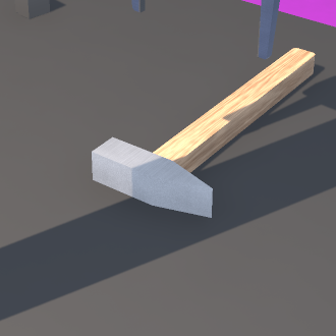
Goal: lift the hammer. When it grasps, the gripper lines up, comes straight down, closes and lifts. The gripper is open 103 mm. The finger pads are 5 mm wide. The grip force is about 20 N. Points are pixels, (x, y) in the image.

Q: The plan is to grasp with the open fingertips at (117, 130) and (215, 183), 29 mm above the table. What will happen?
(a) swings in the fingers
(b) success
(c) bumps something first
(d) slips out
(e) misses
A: e
